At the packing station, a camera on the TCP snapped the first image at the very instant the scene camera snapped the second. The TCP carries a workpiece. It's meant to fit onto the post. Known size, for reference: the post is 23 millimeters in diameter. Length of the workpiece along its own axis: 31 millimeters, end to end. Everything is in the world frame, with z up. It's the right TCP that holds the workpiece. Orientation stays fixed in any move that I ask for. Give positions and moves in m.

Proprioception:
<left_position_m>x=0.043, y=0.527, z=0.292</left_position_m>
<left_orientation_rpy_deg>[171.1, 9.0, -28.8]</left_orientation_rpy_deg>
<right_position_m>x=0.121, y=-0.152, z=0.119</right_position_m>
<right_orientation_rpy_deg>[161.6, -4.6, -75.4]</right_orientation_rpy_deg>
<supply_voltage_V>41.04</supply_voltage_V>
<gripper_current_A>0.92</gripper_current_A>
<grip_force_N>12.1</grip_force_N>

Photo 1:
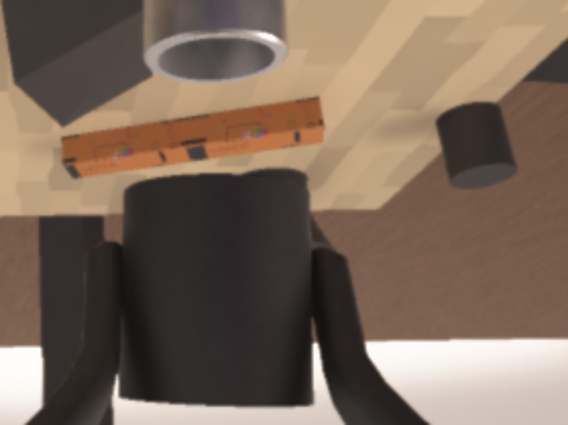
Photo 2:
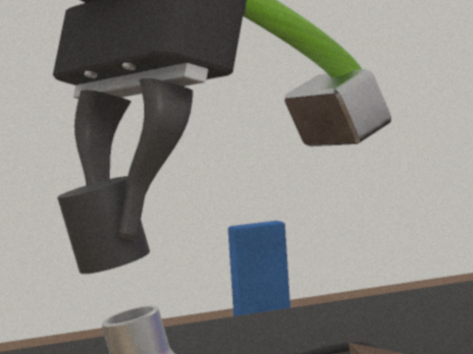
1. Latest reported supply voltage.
41.04 V

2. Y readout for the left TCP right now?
0.527
